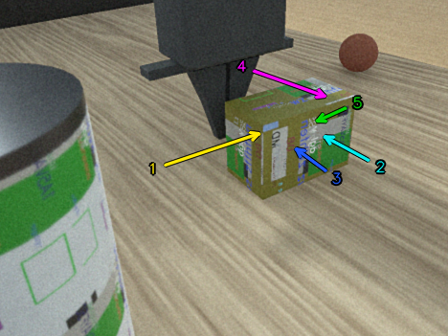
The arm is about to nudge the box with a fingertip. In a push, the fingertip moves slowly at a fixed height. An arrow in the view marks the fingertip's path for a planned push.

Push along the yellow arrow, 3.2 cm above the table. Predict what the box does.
It slides along with almost no turn.
